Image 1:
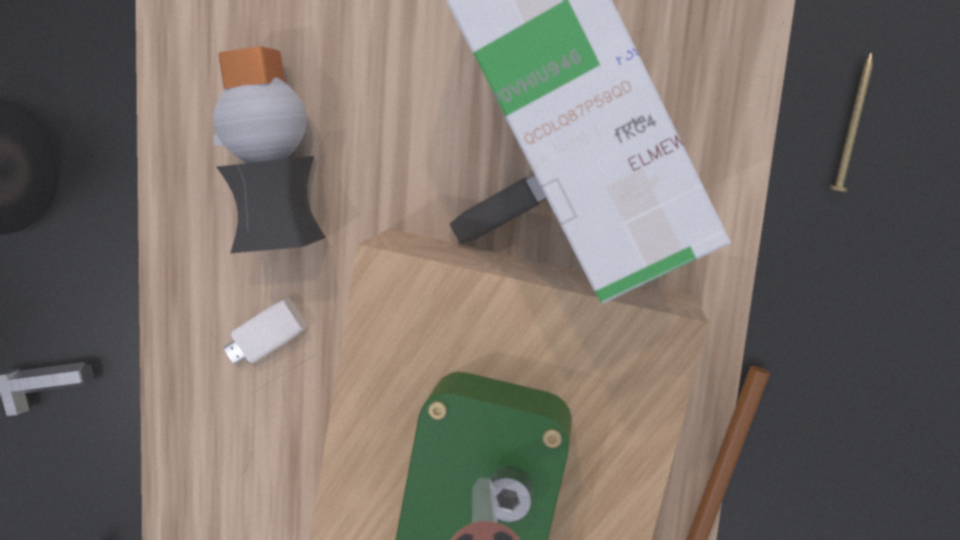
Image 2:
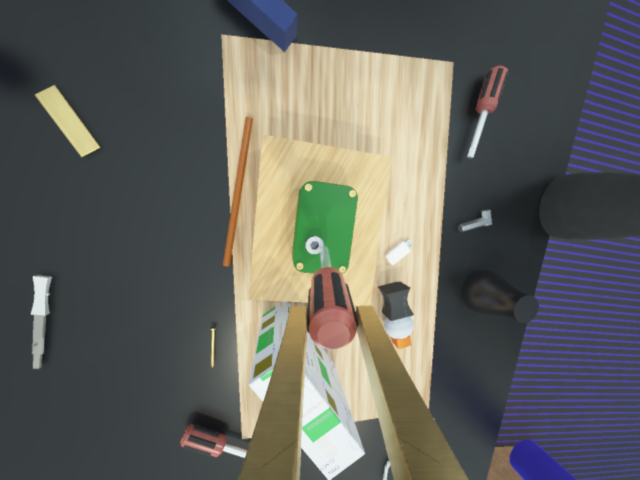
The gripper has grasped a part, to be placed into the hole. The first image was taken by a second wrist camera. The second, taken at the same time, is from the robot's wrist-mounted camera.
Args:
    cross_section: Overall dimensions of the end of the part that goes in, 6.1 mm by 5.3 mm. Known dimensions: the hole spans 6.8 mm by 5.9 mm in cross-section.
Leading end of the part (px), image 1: [483, 487]
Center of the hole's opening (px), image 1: [507, 500]
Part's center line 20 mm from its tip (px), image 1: [484, 511]
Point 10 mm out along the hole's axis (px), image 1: [503, 517]
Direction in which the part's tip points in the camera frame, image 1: [-0.01, -0.03, 1.00]
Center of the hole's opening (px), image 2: [314, 245]
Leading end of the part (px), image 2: [324, 249]
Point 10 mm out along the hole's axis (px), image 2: [316, 247]
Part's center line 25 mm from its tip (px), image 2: [325, 263]
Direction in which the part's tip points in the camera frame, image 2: [-0.02, -0.29, 0.96]
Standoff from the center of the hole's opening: 0.001 m
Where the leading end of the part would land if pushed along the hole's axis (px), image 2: [324, 249]
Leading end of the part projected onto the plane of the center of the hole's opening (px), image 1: [484, 486]
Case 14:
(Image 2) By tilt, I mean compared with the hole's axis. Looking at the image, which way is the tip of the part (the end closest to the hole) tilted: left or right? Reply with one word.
right
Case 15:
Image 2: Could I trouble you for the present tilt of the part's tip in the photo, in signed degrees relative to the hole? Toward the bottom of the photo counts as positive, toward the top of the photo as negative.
-9°
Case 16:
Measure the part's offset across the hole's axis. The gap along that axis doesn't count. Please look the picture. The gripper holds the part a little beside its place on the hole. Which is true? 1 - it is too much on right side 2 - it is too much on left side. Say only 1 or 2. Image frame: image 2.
1
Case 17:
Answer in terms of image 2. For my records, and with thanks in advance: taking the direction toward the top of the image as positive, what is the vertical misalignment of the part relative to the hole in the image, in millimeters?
-3 mm
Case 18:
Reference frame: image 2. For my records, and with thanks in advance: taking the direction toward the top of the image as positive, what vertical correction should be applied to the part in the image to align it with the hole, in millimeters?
+3 mm
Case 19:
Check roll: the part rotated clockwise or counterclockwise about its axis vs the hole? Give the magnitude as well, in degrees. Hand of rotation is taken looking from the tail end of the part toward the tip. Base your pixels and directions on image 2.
8° counterclockwise
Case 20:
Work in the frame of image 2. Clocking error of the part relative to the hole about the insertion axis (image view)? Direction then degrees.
CCW 8 deg
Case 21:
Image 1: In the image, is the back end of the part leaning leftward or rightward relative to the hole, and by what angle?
Rightward, 6°
